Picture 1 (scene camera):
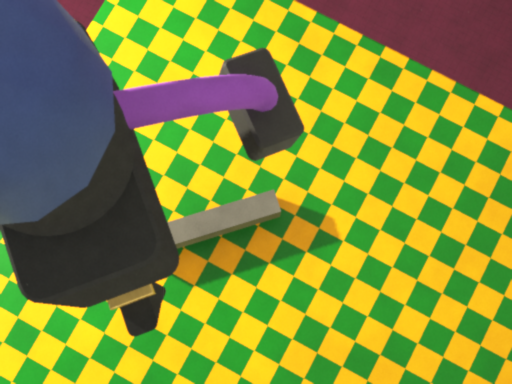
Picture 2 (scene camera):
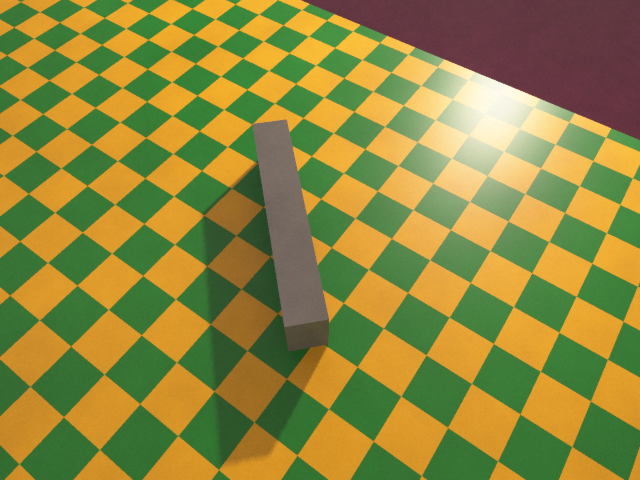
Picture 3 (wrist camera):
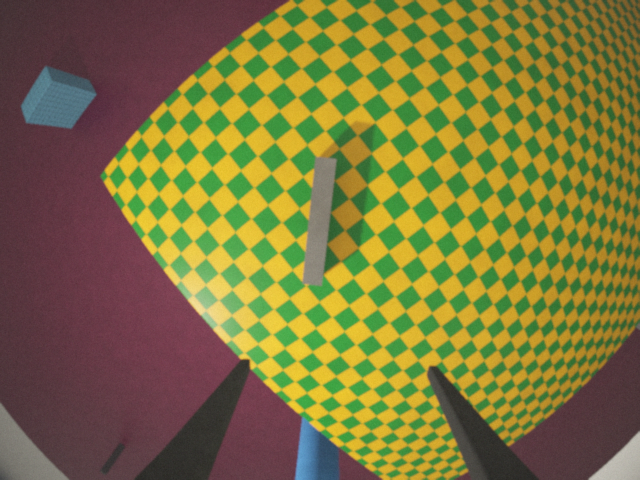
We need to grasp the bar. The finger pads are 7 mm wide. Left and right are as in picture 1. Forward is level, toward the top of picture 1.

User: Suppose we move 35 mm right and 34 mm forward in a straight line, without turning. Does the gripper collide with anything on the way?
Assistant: No
